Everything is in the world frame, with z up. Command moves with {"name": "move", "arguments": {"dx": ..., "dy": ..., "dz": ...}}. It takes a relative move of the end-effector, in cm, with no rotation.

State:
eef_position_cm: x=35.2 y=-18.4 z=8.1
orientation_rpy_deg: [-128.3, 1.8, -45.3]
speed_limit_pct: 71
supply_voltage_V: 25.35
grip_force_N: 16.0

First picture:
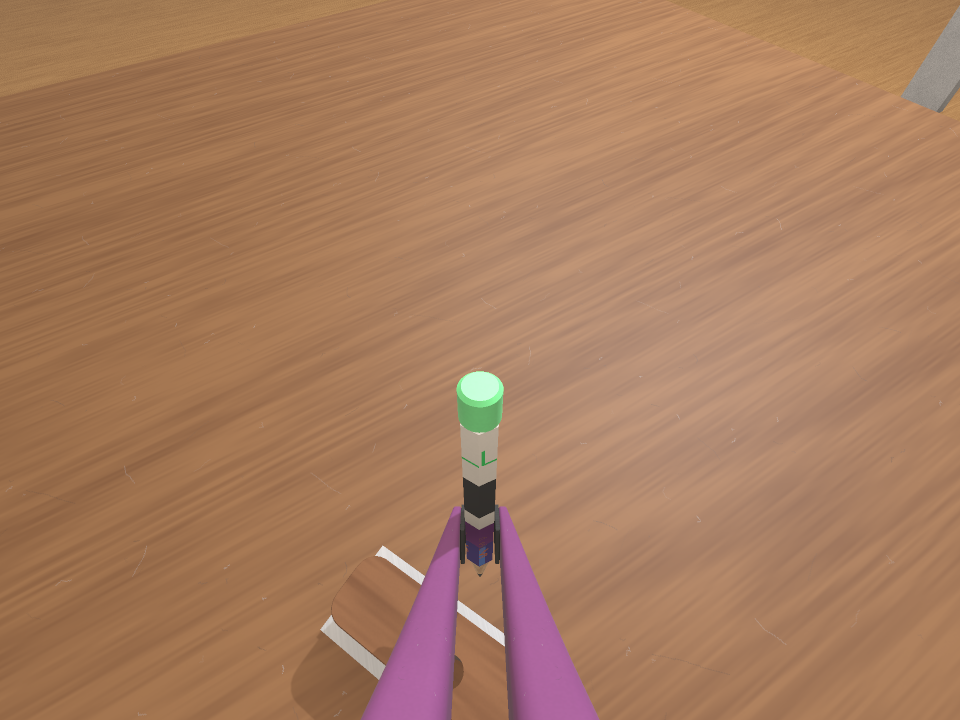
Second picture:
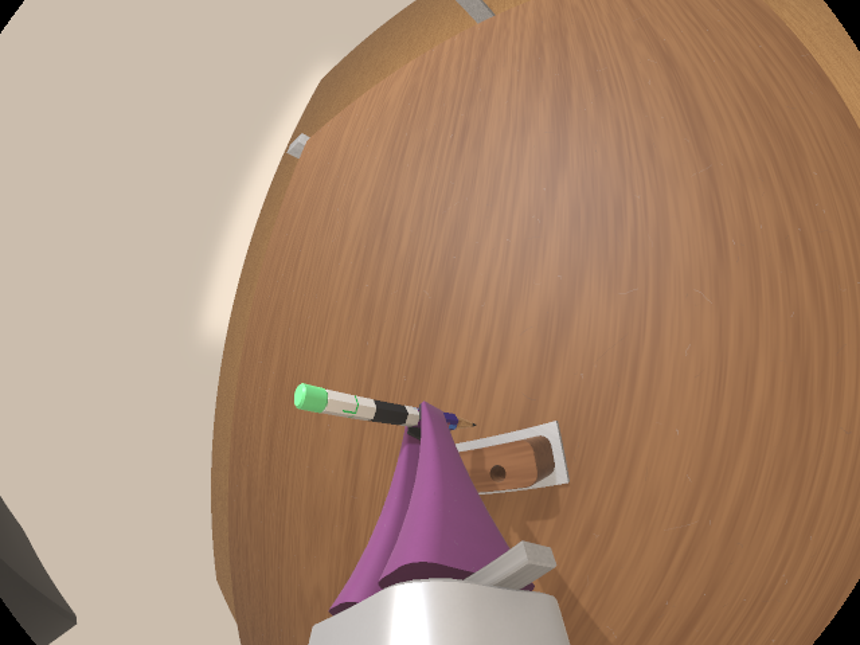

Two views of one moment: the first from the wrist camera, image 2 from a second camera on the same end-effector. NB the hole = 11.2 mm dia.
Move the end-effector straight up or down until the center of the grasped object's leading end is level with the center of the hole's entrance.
{"name": "move", "arguments": {"dx": 0.0, "dy": 0.0, "dz": -0.3}}
